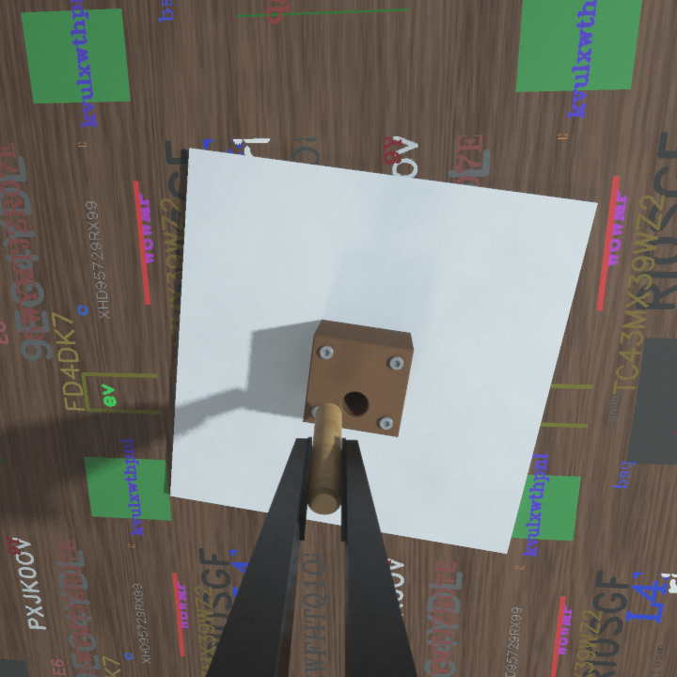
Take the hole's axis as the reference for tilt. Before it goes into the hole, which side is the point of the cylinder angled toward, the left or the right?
It's angled toward the left.

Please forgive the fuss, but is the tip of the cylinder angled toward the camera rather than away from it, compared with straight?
Yes

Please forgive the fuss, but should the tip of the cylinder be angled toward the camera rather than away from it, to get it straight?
No

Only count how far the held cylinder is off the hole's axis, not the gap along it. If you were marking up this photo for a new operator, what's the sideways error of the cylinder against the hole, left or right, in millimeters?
Left, 8.7 mm

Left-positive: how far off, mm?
8.7 mm

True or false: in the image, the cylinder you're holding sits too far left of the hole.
True
